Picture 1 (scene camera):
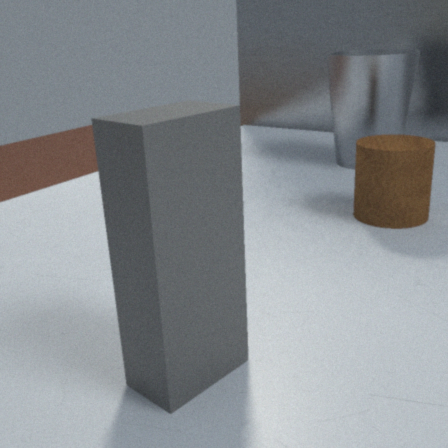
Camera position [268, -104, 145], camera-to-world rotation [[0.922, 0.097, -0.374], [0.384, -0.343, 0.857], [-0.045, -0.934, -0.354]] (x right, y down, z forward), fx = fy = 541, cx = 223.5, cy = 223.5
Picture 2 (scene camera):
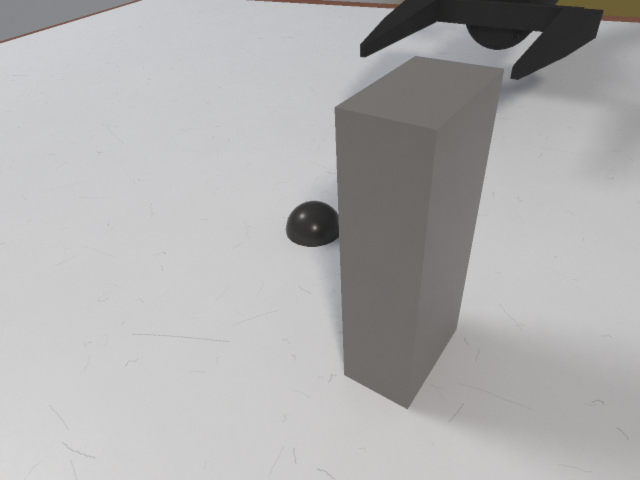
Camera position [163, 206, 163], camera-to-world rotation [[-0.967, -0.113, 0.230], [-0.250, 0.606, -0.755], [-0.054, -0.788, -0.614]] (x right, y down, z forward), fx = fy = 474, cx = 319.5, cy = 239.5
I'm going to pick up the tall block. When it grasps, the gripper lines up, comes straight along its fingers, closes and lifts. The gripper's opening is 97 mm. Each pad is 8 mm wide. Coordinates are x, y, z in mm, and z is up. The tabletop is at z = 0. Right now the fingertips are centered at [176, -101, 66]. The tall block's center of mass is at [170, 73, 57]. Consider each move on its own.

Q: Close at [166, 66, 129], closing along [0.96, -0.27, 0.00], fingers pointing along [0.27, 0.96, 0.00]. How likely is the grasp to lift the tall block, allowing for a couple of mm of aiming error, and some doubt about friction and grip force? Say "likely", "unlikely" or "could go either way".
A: unlikely

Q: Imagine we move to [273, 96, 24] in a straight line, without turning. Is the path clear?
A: No

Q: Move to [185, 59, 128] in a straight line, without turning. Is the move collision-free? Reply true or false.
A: true
